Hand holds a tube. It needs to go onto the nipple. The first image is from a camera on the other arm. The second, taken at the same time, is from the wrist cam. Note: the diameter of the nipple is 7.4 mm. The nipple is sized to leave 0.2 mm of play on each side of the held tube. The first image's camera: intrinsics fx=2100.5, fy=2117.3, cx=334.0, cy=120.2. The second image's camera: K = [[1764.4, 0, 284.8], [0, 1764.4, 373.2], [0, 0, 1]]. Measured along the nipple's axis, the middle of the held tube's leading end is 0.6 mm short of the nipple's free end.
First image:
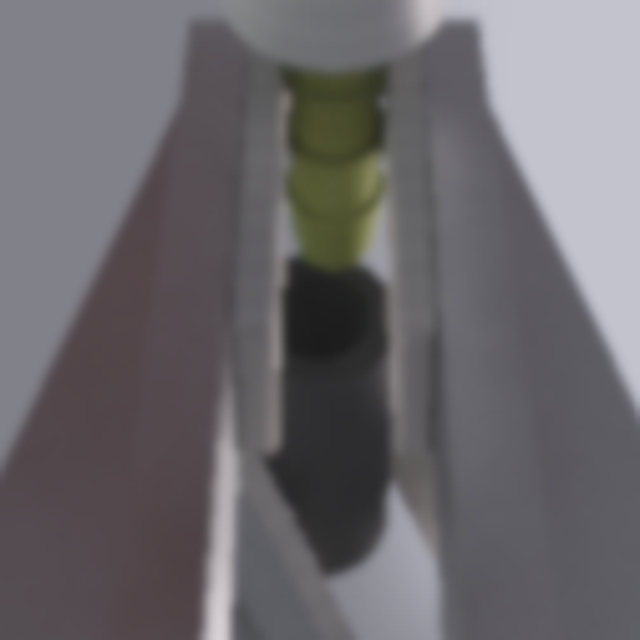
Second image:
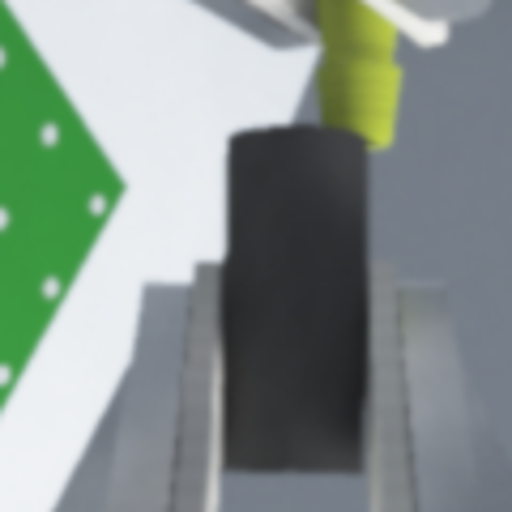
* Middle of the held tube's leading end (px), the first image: (316, 315)
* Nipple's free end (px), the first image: (334, 236)
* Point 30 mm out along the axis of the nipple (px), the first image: (334, 452)
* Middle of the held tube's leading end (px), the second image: (297, 138)
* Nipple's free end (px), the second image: (357, 142)
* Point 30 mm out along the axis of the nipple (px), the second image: (354, 494)
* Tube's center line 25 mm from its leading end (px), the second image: (292, 439)
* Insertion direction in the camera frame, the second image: [0.01, -1.00, 0.07]
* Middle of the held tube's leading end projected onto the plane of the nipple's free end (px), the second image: (297, 131)
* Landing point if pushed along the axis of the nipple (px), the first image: (316, 311)

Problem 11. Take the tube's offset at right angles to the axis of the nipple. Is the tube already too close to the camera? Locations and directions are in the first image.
Yes

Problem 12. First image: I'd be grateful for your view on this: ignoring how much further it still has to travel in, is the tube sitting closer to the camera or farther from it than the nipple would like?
closer

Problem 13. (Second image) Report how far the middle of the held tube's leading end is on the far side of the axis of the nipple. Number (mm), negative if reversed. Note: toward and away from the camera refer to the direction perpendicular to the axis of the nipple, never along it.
-4.7

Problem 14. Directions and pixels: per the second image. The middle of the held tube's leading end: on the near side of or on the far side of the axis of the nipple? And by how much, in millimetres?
Near side, 4.7 mm
